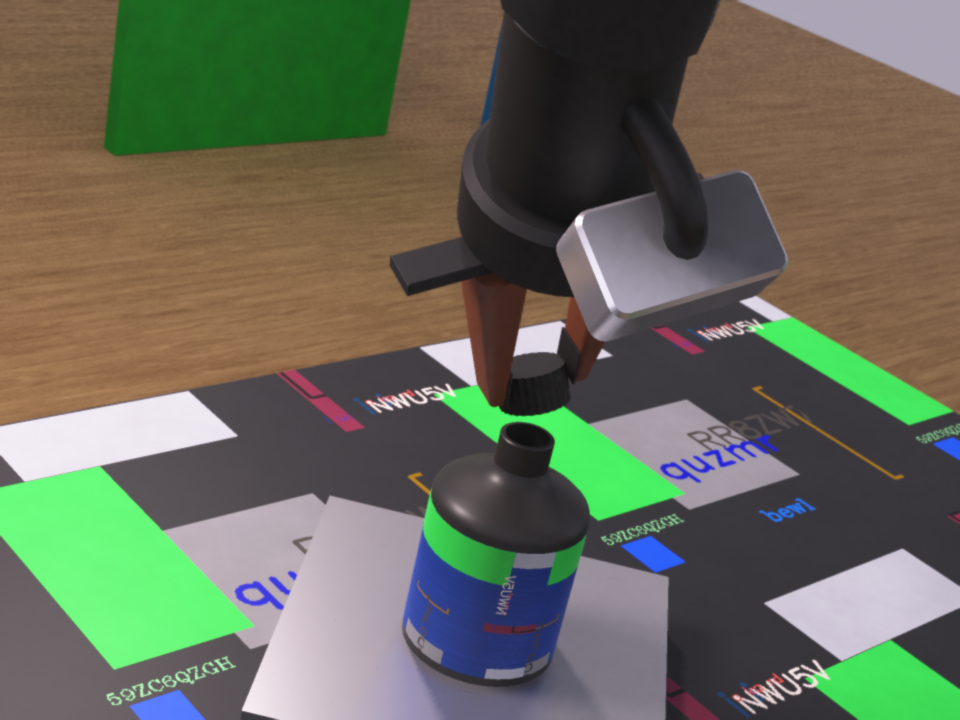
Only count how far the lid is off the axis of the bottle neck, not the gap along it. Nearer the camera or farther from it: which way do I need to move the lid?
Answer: Nearer the camera.

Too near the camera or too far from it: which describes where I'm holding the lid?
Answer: Too far from it.

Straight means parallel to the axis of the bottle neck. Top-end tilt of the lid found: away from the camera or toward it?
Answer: The top end is tilted 4° away from the camera.

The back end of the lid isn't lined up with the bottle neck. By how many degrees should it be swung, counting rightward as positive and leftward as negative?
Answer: +21°

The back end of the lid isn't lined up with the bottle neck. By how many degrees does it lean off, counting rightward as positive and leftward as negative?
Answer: -21°
